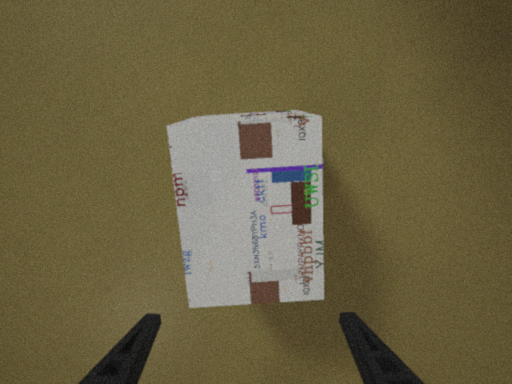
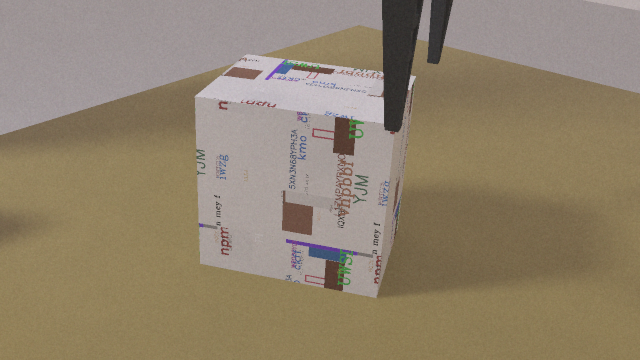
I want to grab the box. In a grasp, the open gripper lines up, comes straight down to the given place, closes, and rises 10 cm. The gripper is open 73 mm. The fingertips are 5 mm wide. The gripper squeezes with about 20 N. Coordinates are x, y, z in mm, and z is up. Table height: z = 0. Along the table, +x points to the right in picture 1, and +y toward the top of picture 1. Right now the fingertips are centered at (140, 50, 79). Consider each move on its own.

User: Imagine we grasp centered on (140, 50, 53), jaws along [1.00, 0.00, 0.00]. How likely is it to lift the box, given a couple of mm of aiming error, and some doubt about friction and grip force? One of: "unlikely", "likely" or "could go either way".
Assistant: unlikely

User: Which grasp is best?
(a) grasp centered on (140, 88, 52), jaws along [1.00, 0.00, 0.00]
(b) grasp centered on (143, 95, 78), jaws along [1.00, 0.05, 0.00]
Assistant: (a)

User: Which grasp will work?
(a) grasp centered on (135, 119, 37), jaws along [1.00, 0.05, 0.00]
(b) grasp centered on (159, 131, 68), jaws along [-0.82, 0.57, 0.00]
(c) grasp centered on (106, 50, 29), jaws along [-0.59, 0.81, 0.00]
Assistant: (a)

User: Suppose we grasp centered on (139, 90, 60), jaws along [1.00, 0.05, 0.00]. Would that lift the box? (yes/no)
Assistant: yes

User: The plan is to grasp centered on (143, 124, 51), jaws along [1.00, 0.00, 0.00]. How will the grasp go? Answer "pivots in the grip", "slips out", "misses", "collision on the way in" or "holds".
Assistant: holds
